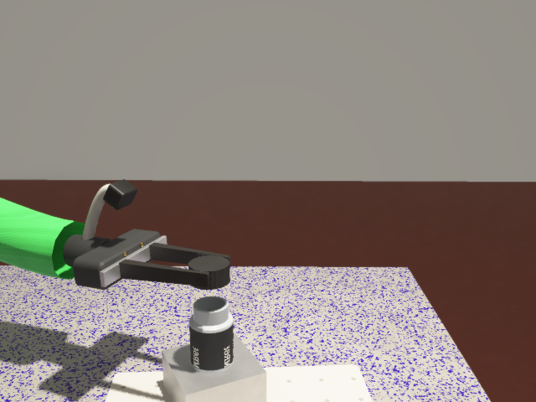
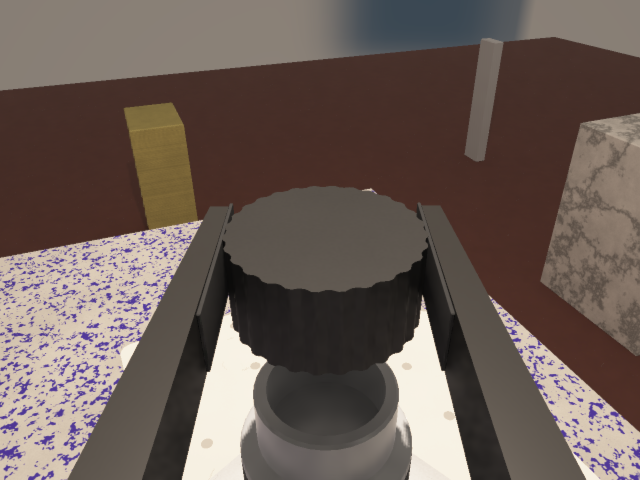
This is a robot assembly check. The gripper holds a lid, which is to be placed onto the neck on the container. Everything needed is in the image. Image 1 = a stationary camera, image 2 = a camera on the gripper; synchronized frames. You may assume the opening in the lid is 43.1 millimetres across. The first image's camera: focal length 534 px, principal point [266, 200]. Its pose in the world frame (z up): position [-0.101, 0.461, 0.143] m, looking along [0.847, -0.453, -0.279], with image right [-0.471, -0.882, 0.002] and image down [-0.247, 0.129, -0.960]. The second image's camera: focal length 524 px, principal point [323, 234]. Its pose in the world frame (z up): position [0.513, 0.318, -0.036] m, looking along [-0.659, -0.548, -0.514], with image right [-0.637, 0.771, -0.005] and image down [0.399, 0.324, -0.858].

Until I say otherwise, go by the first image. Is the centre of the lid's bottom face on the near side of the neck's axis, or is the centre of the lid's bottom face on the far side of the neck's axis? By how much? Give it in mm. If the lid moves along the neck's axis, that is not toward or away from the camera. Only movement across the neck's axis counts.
far side, 0.3 mm

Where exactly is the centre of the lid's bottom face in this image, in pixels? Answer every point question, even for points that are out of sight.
[209, 281]

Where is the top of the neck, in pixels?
[210, 303]

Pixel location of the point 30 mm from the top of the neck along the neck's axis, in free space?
[210, 280]

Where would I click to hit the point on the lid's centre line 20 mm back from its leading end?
[209, 265]

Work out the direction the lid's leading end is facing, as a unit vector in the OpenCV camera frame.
[0.00, 0.96, 0.28]

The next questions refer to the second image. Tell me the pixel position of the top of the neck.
[325, 385]

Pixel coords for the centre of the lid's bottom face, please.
[325, 306]

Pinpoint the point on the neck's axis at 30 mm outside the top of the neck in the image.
[325, 301]

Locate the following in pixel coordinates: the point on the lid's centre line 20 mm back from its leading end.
[325, 239]

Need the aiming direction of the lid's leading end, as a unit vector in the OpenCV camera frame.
[0.01, 0.86, 0.51]

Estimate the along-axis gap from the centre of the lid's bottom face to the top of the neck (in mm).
29.0 mm

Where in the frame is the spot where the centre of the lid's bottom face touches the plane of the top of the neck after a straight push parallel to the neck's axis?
[325, 386]

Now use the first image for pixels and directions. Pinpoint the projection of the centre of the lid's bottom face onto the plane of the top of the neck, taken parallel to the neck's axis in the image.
[210, 303]
